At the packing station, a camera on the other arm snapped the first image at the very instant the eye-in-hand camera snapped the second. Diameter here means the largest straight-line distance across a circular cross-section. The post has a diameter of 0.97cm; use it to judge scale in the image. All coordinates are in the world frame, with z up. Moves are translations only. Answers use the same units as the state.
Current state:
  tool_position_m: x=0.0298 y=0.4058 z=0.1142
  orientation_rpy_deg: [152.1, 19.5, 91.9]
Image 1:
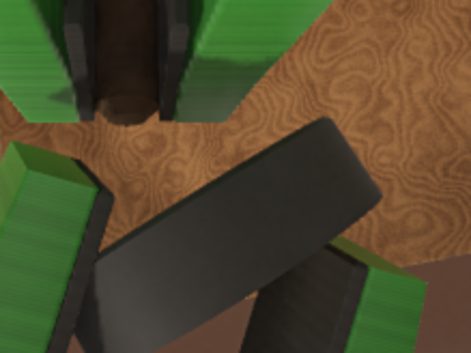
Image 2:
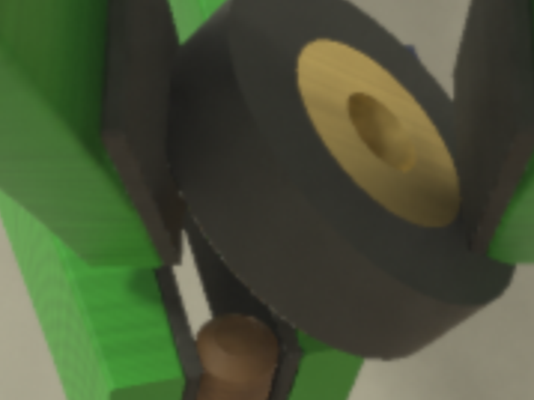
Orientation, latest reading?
[152.1, 19.5, 91.9]
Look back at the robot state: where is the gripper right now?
x=0.0298 y=0.4058 z=0.1142
